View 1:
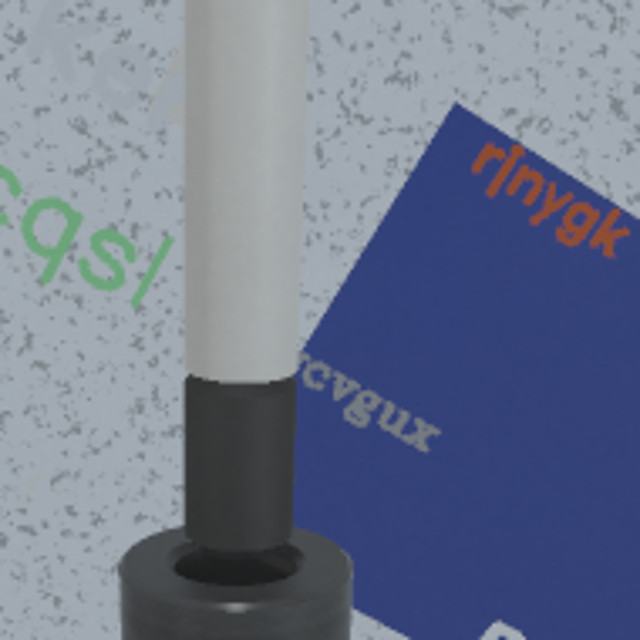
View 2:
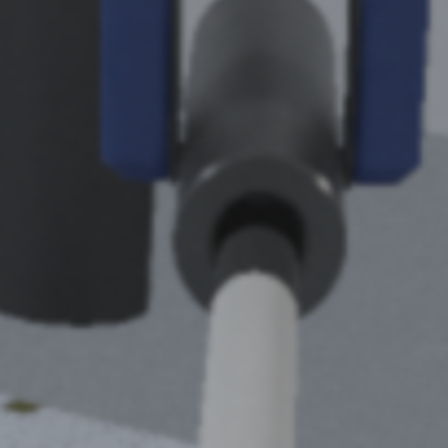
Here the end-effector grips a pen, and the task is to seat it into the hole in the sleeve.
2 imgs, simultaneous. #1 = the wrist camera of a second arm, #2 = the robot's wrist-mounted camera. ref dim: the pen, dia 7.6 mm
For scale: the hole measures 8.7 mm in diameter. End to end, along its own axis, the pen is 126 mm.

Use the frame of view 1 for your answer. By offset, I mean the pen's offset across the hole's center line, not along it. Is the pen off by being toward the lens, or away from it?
Away from the lens, 1.7 mm.
